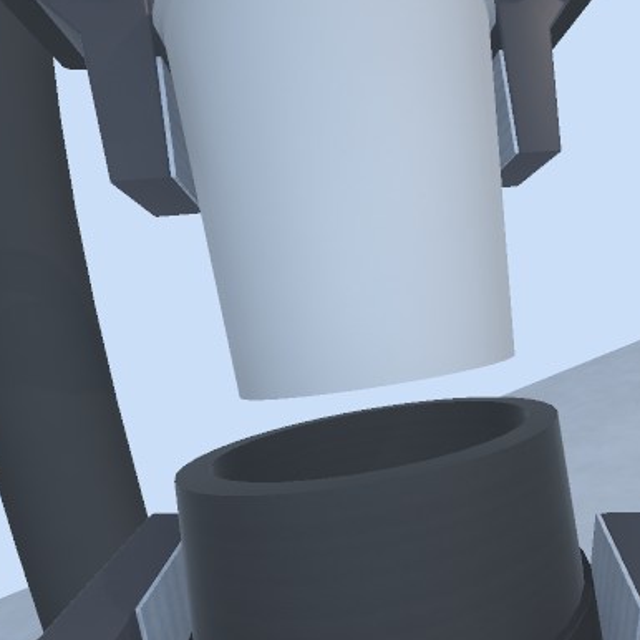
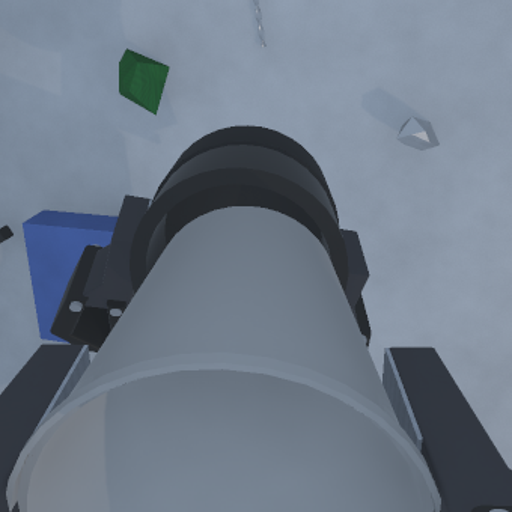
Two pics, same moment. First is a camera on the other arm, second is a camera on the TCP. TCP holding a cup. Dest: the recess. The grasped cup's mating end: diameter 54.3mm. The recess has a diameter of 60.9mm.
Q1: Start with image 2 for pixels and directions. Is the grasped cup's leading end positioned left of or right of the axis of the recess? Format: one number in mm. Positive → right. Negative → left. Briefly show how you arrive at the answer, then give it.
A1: Leading end at (245, 289), recess at (238, 272)
Gap along the axis ≈ 11.2 mm
Pushed straight in, it lands at (247, 270)
Its miss has a component of 8.7 px right
Scale that way ≈ 3.06 px/mm
Offset = 8.7 / 3.06 = 2.8 mm
Answer: 2.8

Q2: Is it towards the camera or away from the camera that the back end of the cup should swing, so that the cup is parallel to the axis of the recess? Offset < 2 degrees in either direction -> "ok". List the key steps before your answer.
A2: Leading end at (245, 289)
50 mm back along its center line: (232, 435)
If it were straight, that would be at (232, 433)
The difference has a component of 2.3 px away from the camera
At about 4.13 px/mm, that's 2.3 / 4.13 = 0.6 mm
Its back end leans asin(0.6 / 50) = 1° that way, so its leading end points towards the camera
Answer: ok

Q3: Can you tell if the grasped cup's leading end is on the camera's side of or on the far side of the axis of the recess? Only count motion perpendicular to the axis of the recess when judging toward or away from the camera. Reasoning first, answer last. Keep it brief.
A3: Image 2: leading end at (245, 289), recess at (238, 272)
Image 1: leading end at (381, 372), recess at (374, 431)
Let g be the gap along the axis, d the offset away from image 2's camera, and s the offset to the right in image 2
s ≈ 2.9 mm
In image 2 it looks 4.7 mm out along the axis: 0.51 g + 0.86 d - 0.02 s = 4.7
In image 1 it looks 11.3 mm out along the axis: 0.98 g - 0.17 d - 0.01 s = 11.3
Solving: g = 11.4 mm, d = -1.2 mm
Answer: camera's side

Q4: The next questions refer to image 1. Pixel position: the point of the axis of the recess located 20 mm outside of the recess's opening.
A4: (360, 332)

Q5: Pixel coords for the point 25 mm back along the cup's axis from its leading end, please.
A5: (363, 252)

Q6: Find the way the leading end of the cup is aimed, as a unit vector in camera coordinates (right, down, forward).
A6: [0.14, 0.99, -0.04]

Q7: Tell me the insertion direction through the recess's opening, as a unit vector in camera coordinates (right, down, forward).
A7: [0.15, 0.99, -0.05]

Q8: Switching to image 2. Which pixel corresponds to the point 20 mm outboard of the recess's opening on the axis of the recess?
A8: (233, 309)

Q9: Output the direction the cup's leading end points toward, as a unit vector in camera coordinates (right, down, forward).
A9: [0.03, -0.27, 0.96]

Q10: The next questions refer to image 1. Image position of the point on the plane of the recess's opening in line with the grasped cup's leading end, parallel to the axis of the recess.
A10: (388, 428)
